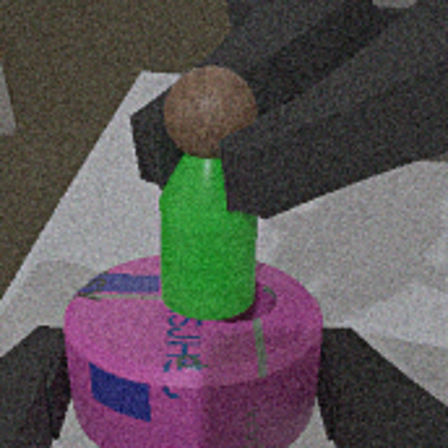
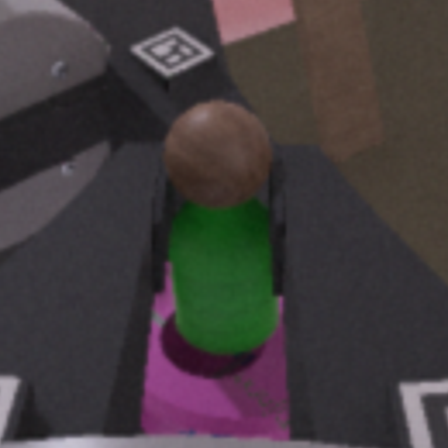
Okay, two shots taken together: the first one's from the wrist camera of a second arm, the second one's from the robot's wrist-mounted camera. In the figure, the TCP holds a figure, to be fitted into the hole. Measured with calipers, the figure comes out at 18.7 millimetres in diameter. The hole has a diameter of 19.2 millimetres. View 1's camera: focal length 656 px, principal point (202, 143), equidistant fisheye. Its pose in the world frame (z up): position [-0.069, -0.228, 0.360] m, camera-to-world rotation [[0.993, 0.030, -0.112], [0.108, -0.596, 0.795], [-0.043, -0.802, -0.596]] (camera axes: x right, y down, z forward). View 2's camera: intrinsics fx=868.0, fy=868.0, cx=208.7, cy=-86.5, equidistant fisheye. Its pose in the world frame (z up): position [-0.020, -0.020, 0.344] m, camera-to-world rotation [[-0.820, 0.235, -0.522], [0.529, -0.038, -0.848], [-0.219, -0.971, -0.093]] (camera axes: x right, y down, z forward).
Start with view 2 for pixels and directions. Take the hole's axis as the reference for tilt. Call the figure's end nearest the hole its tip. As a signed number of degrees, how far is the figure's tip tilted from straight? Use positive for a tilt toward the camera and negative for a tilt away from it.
+2°

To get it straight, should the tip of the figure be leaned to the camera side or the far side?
Lean it 2° to the far side.

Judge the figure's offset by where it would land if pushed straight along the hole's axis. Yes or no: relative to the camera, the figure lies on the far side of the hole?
Yes

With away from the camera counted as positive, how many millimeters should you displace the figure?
-4 mm

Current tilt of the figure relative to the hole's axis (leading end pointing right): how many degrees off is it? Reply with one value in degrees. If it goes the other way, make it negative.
2

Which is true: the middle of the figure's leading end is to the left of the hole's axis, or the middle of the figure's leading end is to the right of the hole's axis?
right

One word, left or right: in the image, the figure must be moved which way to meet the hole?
left
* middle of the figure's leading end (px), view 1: (207, 296)
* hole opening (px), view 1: (230, 298)
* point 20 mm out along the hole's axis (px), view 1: (232, 207)
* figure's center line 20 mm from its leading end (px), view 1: (209, 205)
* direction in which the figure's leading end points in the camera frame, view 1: [-0.01, 0.95, 0.31]
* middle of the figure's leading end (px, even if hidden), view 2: (227, 316)
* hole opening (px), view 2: (212, 337)
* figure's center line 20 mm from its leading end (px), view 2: (223, 238)
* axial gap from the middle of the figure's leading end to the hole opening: 1 mm
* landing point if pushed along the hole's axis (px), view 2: (227, 320)
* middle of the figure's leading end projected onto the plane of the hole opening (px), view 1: (207, 301)
